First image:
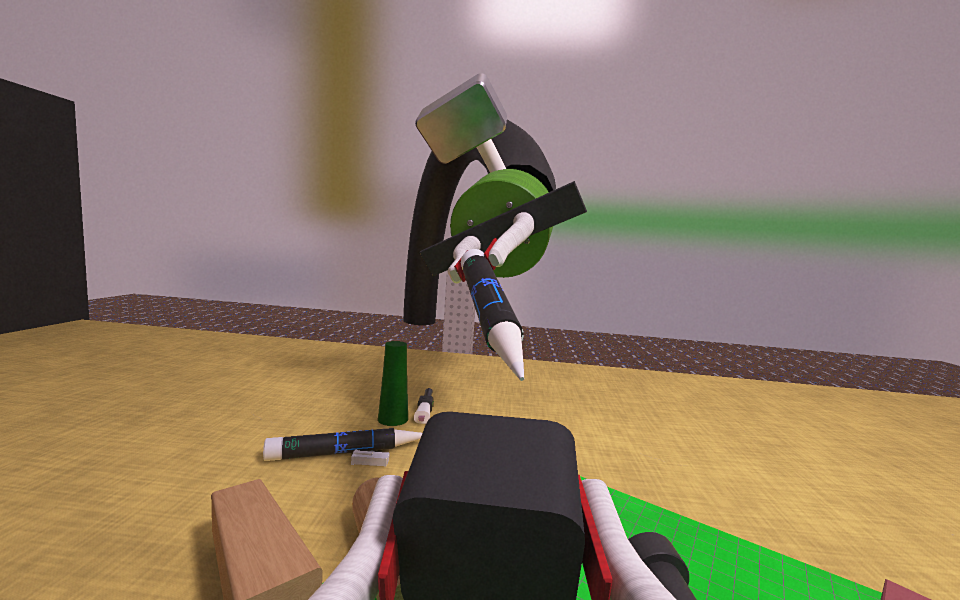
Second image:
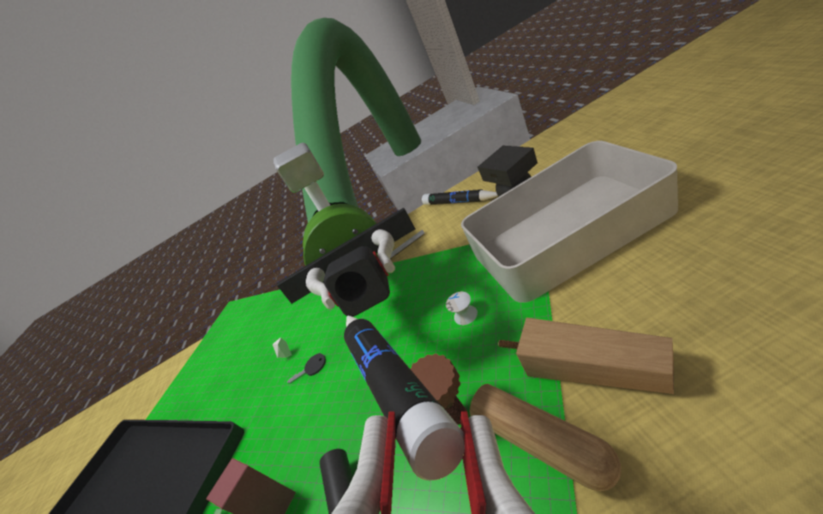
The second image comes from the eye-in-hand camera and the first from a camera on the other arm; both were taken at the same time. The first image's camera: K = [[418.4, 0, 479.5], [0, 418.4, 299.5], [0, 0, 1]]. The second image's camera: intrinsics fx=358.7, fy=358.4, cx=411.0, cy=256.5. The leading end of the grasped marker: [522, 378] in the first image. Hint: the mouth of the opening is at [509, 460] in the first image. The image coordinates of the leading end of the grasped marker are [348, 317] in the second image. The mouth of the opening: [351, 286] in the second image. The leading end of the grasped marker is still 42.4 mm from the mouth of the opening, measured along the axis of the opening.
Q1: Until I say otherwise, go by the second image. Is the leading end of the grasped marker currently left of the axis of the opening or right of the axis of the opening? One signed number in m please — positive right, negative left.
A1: 0.000
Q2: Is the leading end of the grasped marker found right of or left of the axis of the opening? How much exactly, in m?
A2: 0.000 m
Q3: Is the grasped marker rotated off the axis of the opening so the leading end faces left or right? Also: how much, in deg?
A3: 12.5° left
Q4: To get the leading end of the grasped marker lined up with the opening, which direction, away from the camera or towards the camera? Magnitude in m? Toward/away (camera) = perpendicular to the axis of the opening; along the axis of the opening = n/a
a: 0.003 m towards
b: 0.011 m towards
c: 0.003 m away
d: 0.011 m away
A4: a
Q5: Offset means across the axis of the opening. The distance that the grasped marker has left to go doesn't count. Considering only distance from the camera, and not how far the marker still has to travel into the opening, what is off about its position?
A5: It is too far from the camera
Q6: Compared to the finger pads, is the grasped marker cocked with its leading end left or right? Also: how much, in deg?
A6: 21.1° left
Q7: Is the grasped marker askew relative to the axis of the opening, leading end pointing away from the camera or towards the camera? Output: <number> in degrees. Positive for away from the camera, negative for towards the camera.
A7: 10.2
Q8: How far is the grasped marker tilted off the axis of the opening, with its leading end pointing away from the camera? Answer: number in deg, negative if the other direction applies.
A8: 10.2
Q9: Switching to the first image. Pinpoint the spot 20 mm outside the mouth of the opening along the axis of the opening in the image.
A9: [514, 412]
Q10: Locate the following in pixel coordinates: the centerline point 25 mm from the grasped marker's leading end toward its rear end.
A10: [507, 343]
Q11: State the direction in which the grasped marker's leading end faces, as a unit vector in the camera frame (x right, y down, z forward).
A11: [0.15, 0.41, -0.90]
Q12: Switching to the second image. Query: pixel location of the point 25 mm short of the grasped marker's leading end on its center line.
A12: [357, 330]
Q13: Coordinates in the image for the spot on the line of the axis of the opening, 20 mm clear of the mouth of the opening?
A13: [349, 297]
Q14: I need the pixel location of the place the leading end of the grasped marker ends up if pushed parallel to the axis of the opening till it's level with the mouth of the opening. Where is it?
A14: [351, 291]
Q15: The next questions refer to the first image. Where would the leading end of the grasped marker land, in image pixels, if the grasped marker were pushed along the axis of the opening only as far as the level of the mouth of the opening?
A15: [515, 468]
